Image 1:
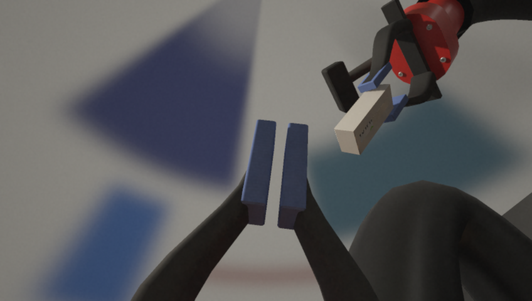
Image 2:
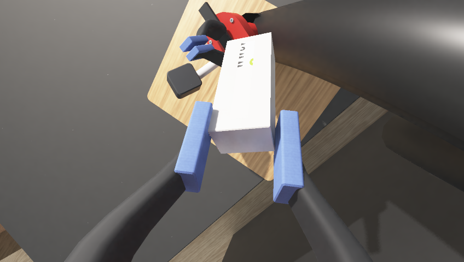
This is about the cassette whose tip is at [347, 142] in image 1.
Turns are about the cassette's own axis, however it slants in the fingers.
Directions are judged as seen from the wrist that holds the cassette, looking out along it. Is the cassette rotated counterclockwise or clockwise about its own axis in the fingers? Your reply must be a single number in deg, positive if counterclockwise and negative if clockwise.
17
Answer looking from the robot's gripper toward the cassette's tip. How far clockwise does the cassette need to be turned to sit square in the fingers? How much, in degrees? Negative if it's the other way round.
17
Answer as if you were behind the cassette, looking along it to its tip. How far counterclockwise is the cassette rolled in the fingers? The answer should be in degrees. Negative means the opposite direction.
17
